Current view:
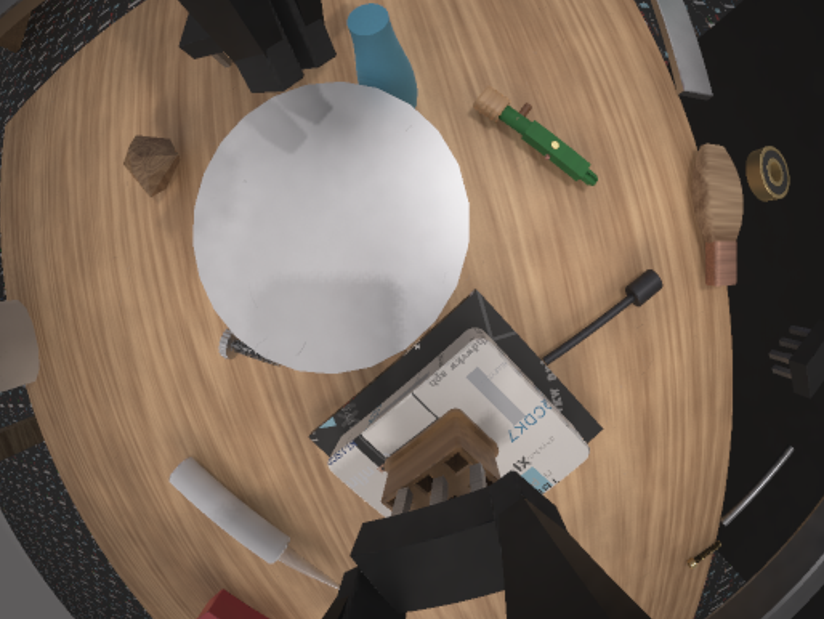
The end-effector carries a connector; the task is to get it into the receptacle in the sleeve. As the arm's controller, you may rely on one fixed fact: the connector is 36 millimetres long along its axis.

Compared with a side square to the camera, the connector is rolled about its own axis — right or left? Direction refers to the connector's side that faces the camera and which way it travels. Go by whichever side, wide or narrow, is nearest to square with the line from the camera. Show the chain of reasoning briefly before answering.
Across its leading end, its midline runs from (408, 507) to (489, 480)
Square to the camera, that would run from (404, 492) to (492, 495)
So it's rolled about 26° left
=> left
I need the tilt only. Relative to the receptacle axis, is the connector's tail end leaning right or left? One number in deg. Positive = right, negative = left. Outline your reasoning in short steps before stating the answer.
Leading end at (448, 495)
30 mm back along its center line: (444, 559)
If it were straight, that would be at (450, 561)
The difference has a component of 5.8 px left
At about 4.11 px/mm, that's 5.8 / 4.11 = 1.4 mm
Its tail end leans asin(1.4 / 30) = 3° that way, so its leading end points right
=> -3
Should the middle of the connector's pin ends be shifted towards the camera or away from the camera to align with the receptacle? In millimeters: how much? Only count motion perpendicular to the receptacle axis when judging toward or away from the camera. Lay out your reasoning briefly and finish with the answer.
Leading end at (448, 495), receptacle at (441, 495)
Gap along the axis ≈ 1.0 mm
Pushed straight in, it lands at (448, 493)
Its miss has a component of 2.1 px towards the camera
Scale that way ≈ 2.37 px/mm
Offset = 2.1 / 2.37 = 0.9 mm
=> 0.9 mm away
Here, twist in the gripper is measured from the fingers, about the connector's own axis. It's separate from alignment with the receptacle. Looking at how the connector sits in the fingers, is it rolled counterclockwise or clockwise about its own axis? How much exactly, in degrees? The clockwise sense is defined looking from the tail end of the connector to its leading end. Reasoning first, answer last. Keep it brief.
Across its leading end, its midline runs from (408, 507) to (489, 480)
Square in the fingers, that would run from (416, 516) to (482, 471)
So it's rolled about 18° clockwise
=> 18 degrees clockwise
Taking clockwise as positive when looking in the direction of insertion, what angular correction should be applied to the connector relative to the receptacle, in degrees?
-18°
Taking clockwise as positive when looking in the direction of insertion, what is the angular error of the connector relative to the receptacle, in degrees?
18°
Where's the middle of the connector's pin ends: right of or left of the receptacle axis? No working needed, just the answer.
right
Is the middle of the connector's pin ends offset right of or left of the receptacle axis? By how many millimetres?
2.3 mm right
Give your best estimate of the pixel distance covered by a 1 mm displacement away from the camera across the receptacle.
2.4
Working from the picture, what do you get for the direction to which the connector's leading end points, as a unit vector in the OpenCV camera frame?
[0.08, 0.03, 1.00]
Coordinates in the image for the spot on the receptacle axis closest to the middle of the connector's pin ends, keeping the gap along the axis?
(441, 497)
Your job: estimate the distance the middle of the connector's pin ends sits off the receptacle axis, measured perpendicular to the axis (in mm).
2.5
